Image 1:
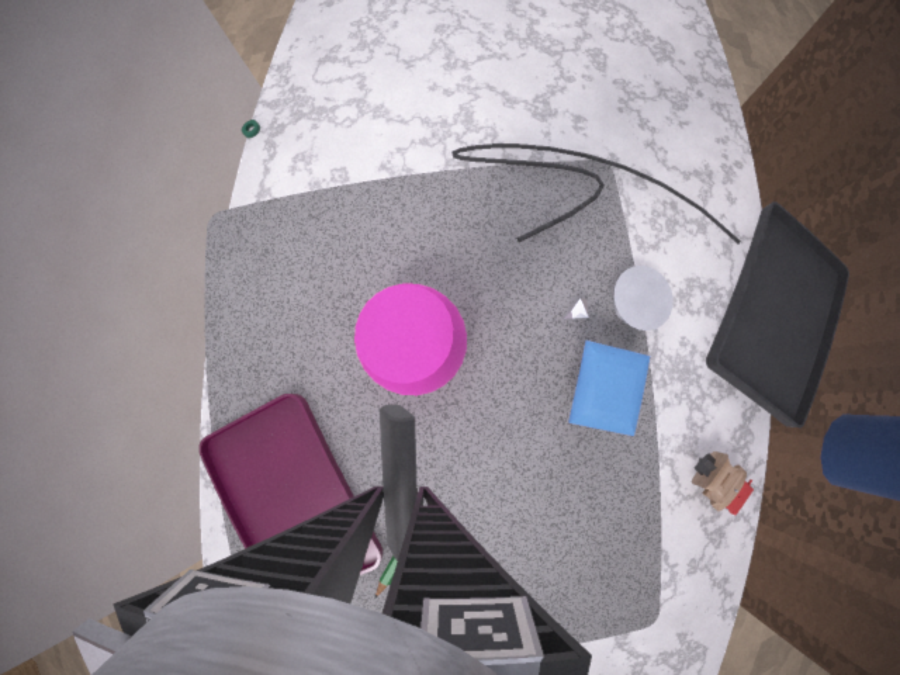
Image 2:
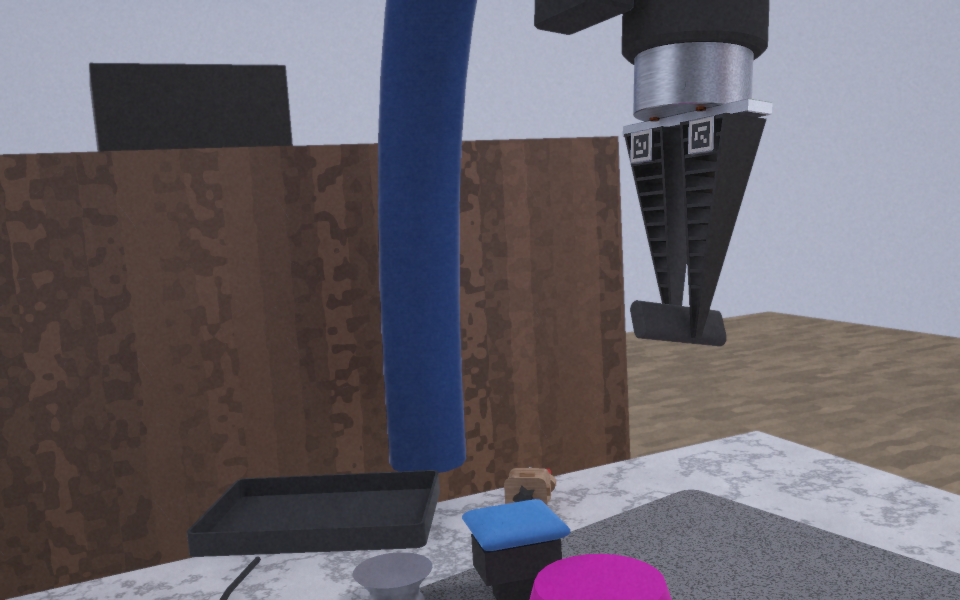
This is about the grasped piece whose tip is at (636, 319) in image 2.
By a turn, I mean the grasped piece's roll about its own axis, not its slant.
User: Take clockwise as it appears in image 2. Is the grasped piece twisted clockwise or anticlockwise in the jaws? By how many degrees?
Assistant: Anticlockwise, 24°
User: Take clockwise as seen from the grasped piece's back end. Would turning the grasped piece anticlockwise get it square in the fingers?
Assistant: Yes
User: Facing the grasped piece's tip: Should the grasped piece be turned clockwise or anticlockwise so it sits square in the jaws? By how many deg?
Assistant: Clockwise, 24°
